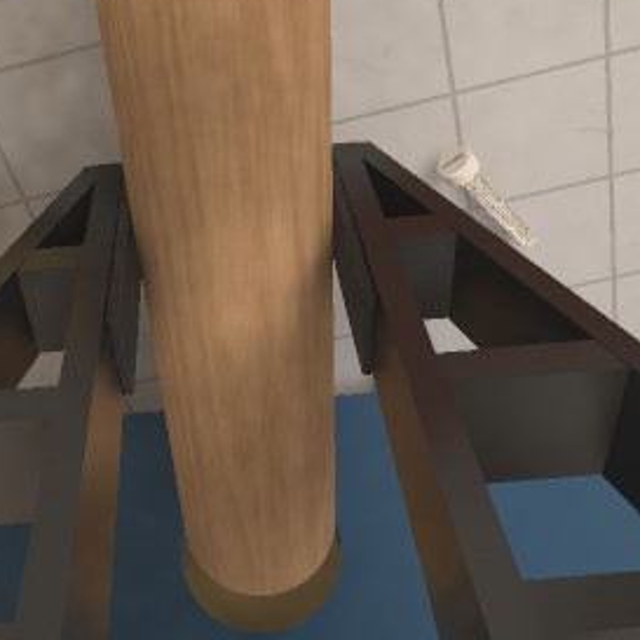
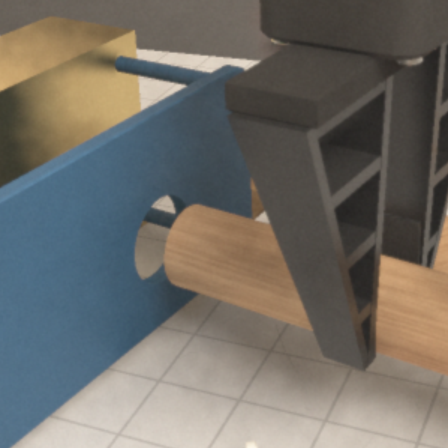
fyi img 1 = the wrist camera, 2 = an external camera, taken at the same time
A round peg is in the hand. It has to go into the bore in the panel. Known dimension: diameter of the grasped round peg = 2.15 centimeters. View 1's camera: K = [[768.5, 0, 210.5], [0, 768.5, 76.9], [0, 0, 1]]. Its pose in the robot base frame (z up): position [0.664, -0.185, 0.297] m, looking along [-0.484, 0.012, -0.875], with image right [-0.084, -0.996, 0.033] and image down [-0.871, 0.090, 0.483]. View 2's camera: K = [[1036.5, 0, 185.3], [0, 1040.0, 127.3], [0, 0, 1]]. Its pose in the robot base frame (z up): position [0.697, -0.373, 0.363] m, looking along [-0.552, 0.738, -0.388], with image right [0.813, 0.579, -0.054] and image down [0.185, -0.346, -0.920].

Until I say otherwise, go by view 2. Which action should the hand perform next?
It's lined up and straight, so slide it straight in.
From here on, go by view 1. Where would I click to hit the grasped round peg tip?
[259, 515]
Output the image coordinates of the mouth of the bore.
[260, 543]
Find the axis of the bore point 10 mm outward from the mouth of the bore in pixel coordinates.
[256, 503]
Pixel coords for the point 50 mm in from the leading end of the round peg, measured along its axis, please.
[235, 249]
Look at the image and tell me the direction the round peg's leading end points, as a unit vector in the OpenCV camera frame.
[0.08, 0.87, 0.48]
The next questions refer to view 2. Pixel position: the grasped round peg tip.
[188, 245]
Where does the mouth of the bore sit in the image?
[163, 239]
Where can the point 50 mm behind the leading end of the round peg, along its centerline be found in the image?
[364, 298]
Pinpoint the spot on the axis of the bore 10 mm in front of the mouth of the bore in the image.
[194, 249]
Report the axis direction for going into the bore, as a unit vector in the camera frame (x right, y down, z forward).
[-0.81, -0.18, 0.55]
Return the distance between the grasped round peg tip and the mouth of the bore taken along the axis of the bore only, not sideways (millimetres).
8.6 mm
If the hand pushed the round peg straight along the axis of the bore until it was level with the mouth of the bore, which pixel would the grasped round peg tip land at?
[162, 237]
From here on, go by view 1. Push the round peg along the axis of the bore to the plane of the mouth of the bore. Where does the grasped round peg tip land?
[262, 549]
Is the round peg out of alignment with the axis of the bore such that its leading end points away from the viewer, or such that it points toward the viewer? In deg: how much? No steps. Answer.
0°
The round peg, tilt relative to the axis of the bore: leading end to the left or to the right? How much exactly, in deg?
0°
